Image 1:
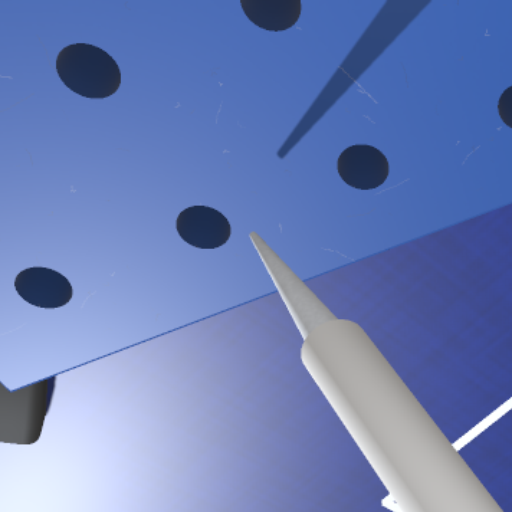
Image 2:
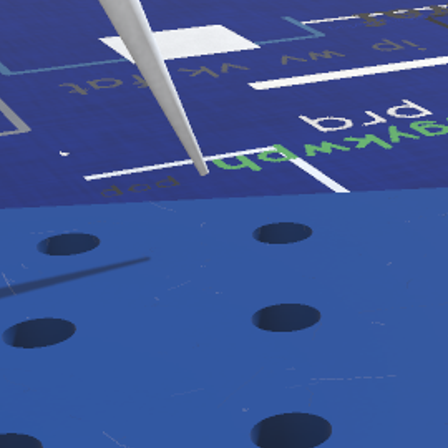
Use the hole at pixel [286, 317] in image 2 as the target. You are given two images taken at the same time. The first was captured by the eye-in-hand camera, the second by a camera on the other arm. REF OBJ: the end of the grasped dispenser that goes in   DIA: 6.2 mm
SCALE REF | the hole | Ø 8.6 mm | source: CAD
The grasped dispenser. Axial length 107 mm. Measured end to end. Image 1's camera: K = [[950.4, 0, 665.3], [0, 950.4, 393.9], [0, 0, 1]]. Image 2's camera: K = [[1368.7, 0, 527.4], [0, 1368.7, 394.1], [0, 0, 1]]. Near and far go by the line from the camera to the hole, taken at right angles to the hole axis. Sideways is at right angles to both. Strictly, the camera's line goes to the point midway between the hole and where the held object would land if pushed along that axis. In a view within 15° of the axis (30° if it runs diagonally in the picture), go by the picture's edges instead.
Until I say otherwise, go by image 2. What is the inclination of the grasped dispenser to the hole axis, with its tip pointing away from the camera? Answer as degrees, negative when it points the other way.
-7

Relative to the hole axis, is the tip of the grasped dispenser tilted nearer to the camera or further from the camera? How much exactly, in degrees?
7° nearer

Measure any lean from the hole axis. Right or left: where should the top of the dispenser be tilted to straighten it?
right

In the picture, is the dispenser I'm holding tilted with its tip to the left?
No

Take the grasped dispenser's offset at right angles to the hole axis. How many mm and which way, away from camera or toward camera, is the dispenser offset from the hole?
30.0 mm away from the camera.

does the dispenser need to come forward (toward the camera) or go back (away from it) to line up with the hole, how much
forward, 30.0 mm
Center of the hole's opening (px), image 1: (88, 71)
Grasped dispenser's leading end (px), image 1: (253, 235)
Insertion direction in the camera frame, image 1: [-0.24, -0.64, 0.73]
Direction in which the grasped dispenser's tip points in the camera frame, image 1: [-0.58, -0.54, 0.61]
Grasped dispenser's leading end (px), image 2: (205, 174)
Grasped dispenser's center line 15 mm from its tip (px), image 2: (155, 72)
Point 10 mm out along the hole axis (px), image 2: (280, 242)
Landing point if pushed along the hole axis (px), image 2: (211, 236)
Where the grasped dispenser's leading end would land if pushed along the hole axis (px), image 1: (257, 207)

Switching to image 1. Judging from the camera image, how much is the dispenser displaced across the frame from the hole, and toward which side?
28.2 mm toward the right

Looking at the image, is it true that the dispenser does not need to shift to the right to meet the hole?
Yes
